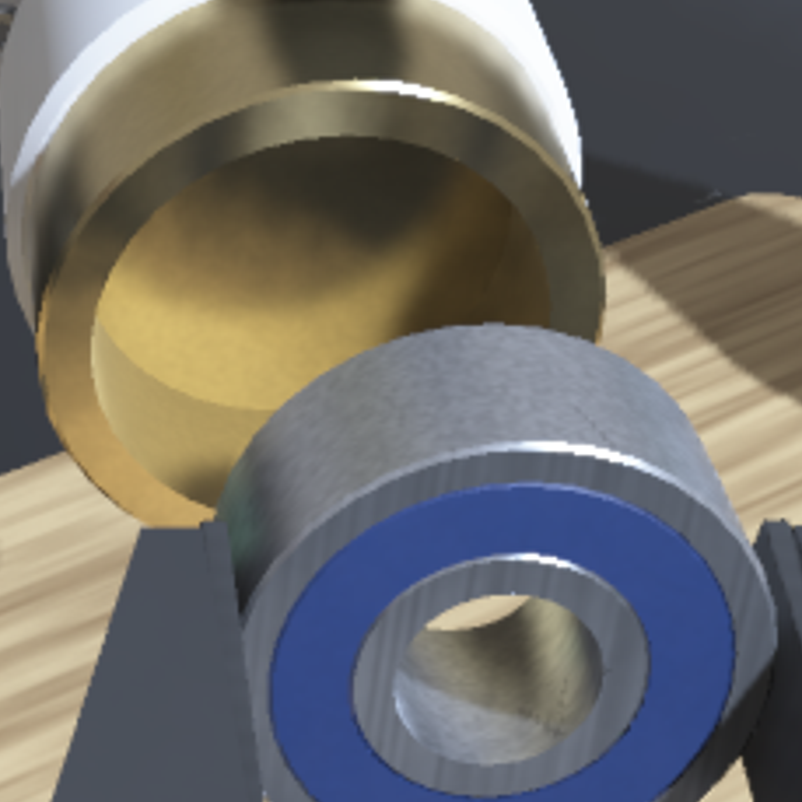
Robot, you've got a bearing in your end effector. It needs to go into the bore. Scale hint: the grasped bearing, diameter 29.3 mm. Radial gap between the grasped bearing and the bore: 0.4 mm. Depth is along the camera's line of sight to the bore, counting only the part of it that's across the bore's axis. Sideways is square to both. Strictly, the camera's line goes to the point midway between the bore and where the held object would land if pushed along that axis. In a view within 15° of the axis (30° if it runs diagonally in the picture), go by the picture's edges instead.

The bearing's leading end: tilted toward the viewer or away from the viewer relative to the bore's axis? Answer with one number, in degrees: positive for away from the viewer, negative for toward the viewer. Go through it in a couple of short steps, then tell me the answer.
If it were straight, the bearing would be seen about 38° from end-on
It's seen about 32° from end-on
Its tail end leans 38 - 32 = 6° toward the viewer, so its leading end points away from the viewer
So: 6
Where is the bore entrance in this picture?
(318, 339)
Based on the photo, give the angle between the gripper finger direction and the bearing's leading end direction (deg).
16°
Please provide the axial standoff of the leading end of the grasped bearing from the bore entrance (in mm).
25.1 mm
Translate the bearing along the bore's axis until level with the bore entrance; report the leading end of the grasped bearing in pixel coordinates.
(396, 324)
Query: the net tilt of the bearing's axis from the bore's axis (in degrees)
6°
